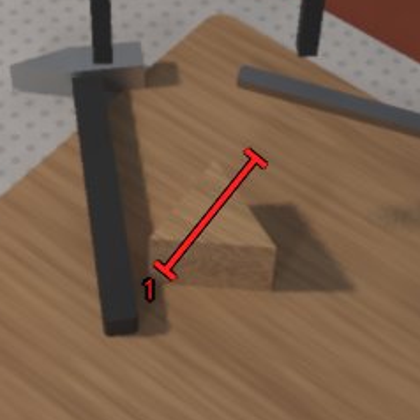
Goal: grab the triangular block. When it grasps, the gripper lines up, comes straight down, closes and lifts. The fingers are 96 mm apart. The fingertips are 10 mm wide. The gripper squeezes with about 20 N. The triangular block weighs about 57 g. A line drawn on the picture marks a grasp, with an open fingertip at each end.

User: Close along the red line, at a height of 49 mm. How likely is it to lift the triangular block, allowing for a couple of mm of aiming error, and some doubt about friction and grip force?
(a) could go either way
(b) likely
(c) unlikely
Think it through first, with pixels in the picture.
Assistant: Open fingertips: (165, 270) and (255, 158)
Way in: clear.
Between the pads: nothing. They close 4 mm short of it.
Answer: c
